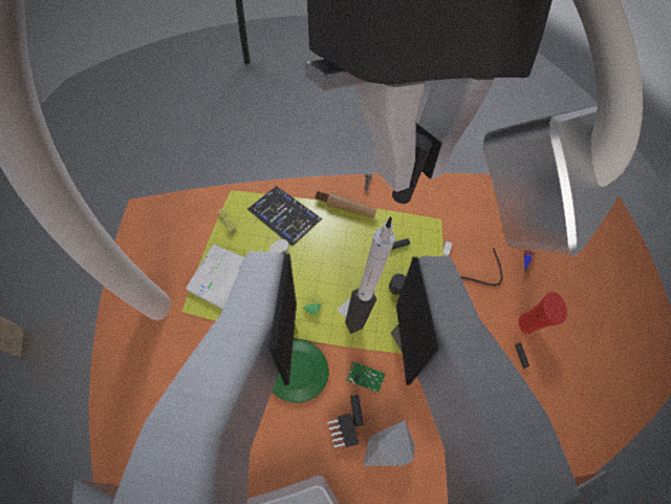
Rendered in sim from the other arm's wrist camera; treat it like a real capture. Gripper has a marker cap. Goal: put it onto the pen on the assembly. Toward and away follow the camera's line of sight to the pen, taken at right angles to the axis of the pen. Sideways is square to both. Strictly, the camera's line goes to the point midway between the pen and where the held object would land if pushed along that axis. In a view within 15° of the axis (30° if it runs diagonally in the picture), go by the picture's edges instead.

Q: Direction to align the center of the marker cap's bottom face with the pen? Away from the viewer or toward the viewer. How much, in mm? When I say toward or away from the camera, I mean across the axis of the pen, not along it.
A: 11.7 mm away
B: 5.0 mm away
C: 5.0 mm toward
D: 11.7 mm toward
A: C
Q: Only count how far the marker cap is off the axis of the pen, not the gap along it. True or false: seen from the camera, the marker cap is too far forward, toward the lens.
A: False
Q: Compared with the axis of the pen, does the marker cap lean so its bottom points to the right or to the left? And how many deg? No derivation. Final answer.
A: left, 1 deg
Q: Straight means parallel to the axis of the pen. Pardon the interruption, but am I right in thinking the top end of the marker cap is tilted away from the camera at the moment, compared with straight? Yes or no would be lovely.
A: No
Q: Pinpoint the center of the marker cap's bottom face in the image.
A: (401, 196)
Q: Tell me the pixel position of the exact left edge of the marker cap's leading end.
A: (392, 193)
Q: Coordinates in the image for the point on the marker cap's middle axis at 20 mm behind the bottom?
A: (409, 172)
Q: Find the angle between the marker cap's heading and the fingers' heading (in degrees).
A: 7 deg
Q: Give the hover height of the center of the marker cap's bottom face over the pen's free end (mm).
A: 15.5 mm
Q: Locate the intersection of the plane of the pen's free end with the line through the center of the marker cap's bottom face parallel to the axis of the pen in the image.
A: (395, 212)
